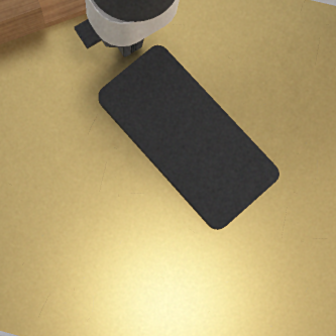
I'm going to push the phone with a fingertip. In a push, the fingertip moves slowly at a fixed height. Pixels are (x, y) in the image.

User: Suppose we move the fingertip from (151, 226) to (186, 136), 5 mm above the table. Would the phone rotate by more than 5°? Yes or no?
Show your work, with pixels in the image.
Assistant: In the image, it goes mostly up.
The center of mass is at (186, 135).
The push's line passes through the center of mass.
Pushing up, through the center of mass, slides it with almost no turn.
Answer: No
